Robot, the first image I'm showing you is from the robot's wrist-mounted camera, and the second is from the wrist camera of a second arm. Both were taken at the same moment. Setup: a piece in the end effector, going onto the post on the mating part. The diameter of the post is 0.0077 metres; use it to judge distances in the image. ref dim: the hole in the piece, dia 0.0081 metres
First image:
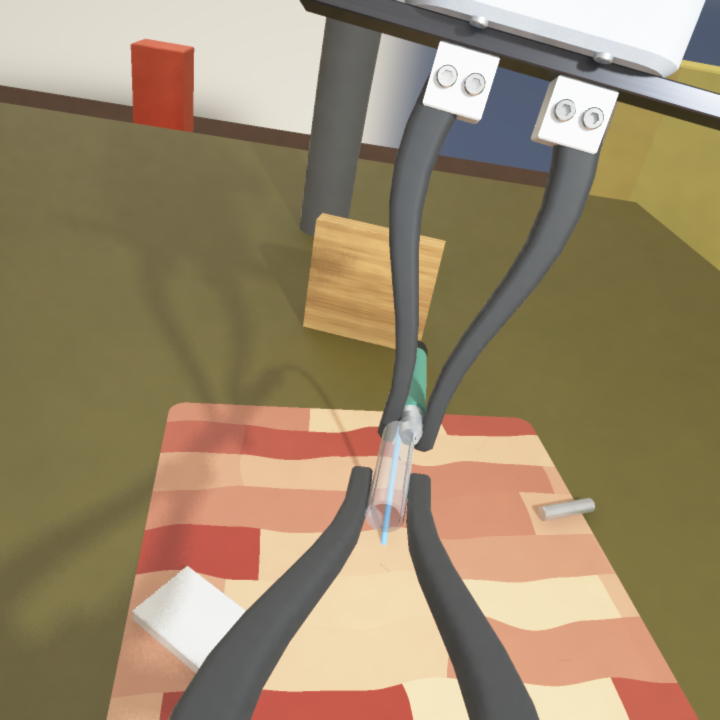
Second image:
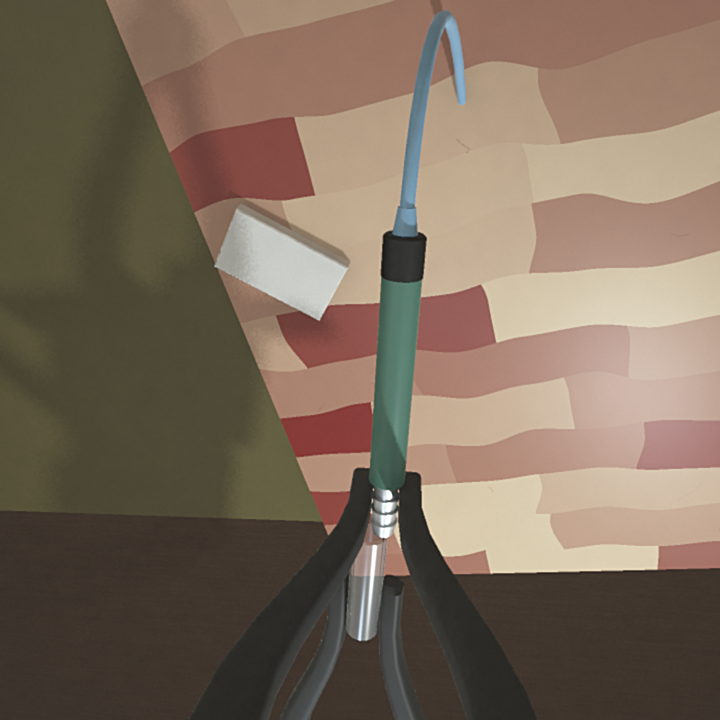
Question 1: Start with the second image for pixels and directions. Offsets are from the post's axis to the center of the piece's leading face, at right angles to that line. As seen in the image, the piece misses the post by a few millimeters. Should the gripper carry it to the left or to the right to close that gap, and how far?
To the right, 4 mm

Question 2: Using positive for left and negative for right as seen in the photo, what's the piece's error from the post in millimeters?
+4 mm

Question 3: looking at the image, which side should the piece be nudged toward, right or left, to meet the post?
right

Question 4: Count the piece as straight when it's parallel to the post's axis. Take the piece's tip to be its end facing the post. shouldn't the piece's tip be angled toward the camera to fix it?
no

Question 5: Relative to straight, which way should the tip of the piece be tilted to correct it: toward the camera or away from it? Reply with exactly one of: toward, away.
away
